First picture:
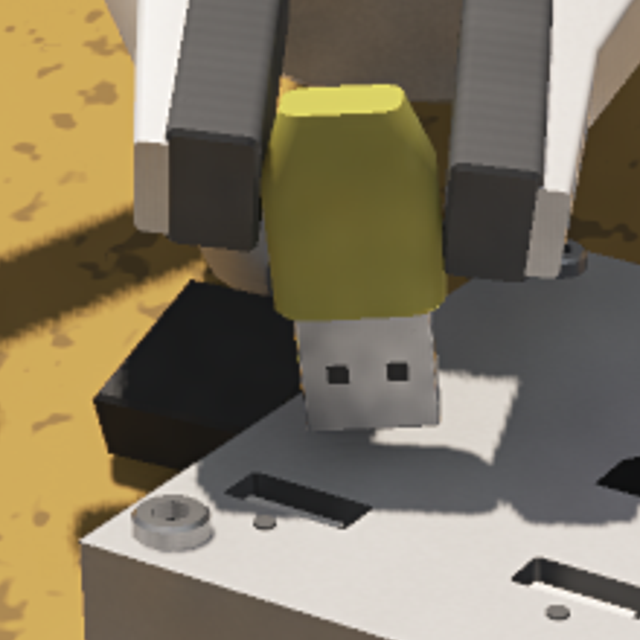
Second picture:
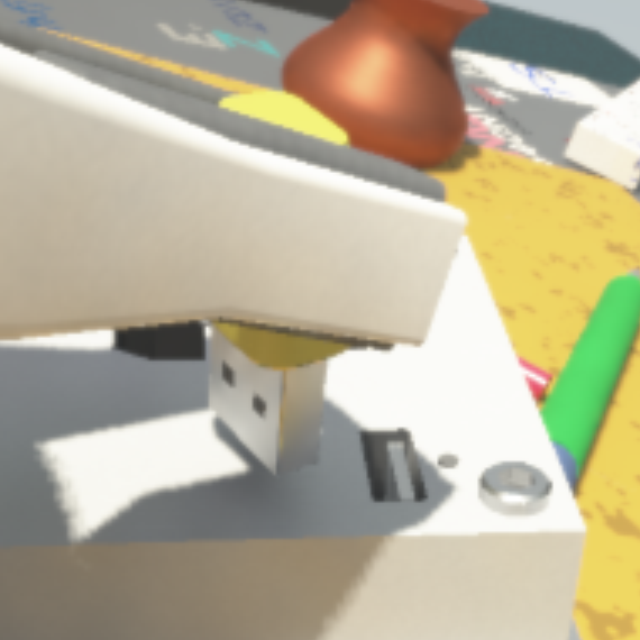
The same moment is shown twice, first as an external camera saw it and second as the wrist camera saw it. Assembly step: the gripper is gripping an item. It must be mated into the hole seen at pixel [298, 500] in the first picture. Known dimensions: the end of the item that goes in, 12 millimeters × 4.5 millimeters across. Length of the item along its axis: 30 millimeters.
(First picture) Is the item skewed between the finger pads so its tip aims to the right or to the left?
right

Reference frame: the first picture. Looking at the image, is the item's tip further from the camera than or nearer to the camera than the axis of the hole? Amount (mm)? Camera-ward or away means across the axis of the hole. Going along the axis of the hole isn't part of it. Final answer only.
10 mm further

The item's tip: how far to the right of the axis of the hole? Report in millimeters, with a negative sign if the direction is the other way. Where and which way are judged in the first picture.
+7

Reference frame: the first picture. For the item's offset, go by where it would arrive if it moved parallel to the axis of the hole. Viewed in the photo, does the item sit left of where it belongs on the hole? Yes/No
No

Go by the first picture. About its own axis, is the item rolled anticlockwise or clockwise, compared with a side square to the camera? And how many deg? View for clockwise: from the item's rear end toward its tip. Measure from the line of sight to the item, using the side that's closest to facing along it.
5.0 degrees clockwise

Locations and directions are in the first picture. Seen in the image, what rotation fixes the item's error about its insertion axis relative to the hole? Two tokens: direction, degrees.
clockwise 29.1

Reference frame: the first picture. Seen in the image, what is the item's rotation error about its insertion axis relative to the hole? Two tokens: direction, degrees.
anticlockwise 29.1
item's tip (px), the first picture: (374, 419)
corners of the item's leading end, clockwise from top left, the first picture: (309, 411), (441, 405), (440, 427), (306, 434)
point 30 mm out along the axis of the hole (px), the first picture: (294, 177)
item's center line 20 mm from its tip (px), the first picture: (353, 212)
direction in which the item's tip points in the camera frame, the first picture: [0.02, 0.85, 0.53]
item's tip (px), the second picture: (262, 435)
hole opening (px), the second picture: (392, 463)
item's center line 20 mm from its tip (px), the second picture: (275, 238)
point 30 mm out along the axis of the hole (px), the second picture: (412, 153)
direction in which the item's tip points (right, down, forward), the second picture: [-0.16, 0.78, 0.61]
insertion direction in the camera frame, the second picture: [-0.09, 0.83, 0.56]
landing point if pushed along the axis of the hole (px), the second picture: (262, 463)
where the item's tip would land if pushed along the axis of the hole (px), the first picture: (374, 449)

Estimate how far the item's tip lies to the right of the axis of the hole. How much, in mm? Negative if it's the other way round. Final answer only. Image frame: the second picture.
-12

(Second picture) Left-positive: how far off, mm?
12 mm

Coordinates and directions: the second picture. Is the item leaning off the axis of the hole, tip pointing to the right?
no

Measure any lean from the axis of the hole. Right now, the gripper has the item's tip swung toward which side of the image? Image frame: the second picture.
Left
